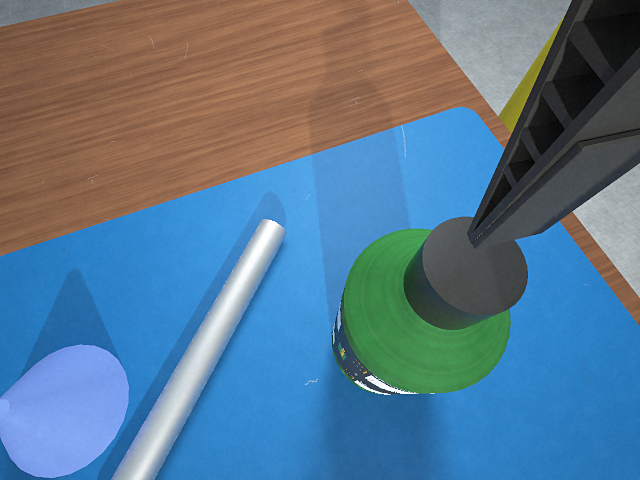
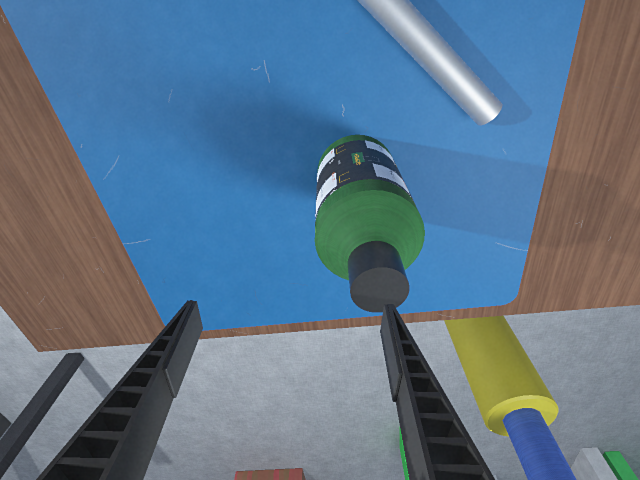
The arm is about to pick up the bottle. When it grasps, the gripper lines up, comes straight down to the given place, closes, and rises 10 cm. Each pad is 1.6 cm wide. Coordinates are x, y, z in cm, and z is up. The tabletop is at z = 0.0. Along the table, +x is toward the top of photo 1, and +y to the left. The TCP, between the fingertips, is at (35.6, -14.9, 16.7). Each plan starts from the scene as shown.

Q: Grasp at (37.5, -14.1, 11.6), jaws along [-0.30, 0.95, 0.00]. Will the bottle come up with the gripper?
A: No.

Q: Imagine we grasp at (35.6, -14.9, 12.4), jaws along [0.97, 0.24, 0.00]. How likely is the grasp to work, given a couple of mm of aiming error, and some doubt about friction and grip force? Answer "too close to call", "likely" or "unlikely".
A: unlikely

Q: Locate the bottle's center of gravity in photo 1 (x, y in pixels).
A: (401, 323)

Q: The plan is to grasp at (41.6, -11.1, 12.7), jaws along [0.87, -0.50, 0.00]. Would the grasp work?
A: No.

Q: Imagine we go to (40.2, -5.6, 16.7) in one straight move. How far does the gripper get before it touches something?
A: All the way

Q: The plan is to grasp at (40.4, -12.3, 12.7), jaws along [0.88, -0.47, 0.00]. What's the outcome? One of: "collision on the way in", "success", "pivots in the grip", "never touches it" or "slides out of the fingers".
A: slides out of the fingers

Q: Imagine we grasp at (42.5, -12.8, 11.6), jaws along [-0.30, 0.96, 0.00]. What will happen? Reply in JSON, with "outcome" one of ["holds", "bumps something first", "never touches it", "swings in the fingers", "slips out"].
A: {"outcome": "never touches it"}

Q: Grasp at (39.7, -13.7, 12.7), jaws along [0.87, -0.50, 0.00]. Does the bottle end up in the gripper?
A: Yes

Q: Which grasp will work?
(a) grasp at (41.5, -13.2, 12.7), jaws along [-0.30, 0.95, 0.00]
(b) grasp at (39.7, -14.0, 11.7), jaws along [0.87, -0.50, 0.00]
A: (b)
